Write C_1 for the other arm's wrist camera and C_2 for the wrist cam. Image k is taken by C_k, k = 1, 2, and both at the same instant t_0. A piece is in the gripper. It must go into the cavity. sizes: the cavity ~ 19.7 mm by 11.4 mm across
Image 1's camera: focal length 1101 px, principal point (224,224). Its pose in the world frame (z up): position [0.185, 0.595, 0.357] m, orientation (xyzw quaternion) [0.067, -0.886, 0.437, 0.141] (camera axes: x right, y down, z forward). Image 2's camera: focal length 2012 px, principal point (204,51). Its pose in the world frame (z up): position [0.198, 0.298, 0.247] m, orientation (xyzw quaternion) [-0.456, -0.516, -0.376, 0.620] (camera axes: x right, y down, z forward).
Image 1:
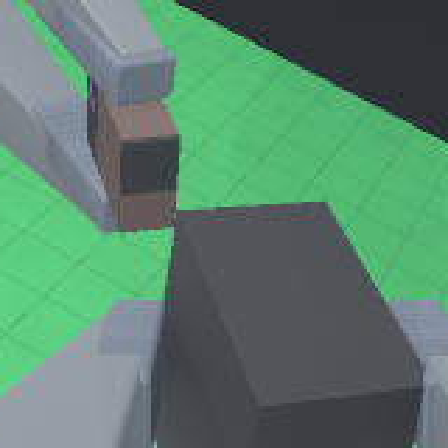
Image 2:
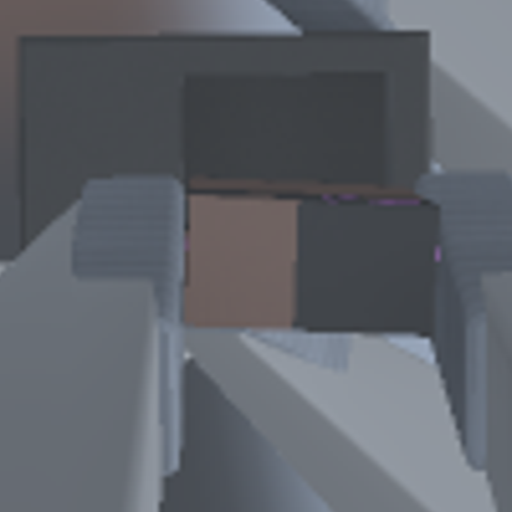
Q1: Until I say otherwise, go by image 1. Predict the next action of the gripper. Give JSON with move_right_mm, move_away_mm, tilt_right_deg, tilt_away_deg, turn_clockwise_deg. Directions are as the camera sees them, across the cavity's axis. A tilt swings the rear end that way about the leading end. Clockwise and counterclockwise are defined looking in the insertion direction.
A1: {"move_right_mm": 7.1, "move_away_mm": 3.0, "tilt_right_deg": 0, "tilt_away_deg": 0, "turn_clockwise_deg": -4}

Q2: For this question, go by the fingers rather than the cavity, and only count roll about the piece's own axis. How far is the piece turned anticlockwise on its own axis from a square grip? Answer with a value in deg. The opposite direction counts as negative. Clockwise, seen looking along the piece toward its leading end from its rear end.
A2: -4
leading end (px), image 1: (150,187)
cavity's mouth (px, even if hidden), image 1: (242,279)
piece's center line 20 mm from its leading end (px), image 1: (121,117)
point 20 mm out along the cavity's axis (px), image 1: (203,194)
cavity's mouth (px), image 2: (287,134)
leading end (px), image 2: (294,236)
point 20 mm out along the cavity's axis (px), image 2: (295,139)
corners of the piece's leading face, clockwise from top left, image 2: (191,176), (402,186), (398,296), (186,286)
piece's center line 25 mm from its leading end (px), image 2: (309,263)
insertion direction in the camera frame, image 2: [0.01, 0.02, 1.00]
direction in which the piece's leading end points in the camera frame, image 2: [0.01, 0.02, 1.00]
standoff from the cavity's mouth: 23.0 mm
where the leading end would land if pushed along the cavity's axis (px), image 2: (284,217)
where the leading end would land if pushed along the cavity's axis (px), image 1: (189,285)

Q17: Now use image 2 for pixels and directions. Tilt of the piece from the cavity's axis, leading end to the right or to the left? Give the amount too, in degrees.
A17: 0°

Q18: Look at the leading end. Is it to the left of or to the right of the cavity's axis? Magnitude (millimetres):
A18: left, 0.2 mm
